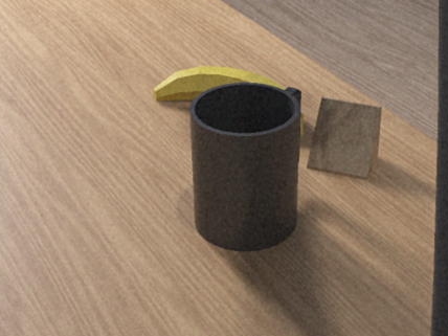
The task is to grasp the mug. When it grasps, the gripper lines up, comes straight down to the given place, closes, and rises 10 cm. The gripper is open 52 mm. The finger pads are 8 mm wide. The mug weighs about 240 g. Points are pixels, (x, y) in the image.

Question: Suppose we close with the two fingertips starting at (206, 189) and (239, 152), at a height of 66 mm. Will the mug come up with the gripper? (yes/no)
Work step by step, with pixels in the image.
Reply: Way in: clear.
The fingers overlap it by 33 mm from their tips.
Width at the pads: 2 mm
Once gripped, the pads press on it head-on.
Weight: about 240 g
Center of mass: (250, 169), 44 mm horizontally from the middle of where it's gripped
The pads can hold that.
Answer: yes
